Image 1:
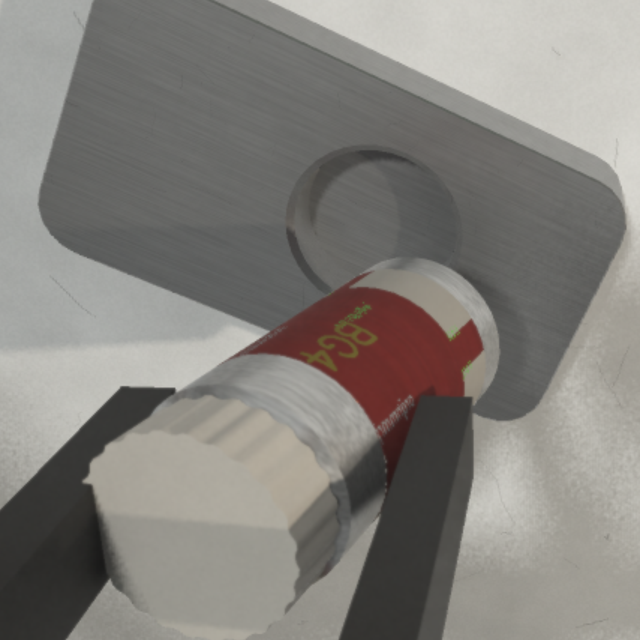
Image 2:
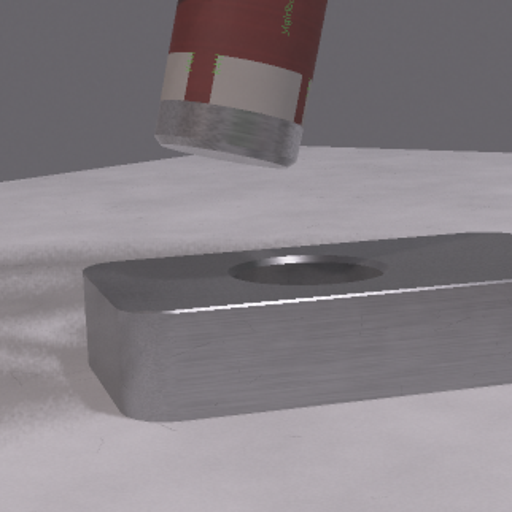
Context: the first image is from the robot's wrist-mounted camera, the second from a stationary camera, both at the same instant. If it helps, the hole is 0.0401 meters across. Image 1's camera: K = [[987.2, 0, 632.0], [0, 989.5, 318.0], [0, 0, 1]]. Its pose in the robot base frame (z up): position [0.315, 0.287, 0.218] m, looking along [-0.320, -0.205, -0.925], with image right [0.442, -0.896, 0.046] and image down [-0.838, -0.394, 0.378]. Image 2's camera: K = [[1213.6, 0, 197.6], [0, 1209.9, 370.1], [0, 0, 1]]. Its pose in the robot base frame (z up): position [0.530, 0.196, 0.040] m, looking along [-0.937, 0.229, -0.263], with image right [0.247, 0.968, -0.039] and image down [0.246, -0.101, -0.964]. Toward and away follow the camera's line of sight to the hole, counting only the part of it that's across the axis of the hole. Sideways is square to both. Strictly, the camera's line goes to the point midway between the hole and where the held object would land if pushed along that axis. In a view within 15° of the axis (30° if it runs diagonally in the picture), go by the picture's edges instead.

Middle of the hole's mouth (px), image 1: (374, 231)
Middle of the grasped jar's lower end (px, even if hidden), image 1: (423, 335)
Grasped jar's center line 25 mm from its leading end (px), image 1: (372, 379)
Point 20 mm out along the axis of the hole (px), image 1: (357, 257)
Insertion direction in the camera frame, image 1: [-0.05, -0.38, 0.92]
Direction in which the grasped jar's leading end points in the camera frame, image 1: [0.22, -0.34, 0.91]
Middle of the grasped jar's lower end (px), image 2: (224, 156)
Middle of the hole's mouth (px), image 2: (308, 269)
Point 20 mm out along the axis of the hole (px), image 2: (307, 194)
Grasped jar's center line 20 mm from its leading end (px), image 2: (238, 80)
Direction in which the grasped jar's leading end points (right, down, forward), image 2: [-0.18, 0.98, 0.11]
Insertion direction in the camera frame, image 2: [0.04, 0.96, 0.26]
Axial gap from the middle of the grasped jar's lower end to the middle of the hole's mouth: 30.7 mm
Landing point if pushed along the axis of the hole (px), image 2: (227, 271)
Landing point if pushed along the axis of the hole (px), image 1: (441, 287)
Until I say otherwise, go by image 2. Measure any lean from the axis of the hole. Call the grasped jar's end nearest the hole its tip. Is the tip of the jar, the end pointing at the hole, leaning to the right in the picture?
No
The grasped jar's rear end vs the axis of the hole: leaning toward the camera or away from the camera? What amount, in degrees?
Away, 9 degrees
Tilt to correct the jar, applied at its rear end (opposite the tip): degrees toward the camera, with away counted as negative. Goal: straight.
9°
